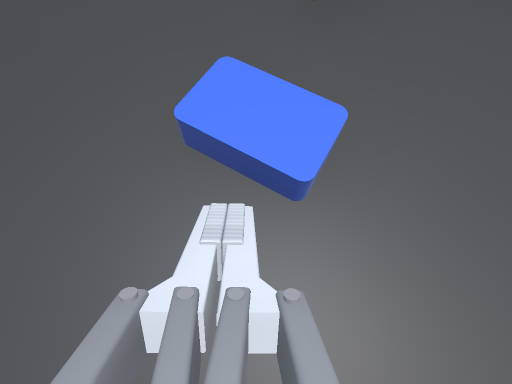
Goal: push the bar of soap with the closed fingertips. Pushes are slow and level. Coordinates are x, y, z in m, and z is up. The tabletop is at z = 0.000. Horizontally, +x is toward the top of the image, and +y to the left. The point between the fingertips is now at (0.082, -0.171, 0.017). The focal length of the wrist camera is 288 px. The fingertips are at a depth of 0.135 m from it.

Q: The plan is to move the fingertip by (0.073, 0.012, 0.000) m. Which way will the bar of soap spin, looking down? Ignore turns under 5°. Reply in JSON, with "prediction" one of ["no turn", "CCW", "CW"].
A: {"prediction": "CW"}
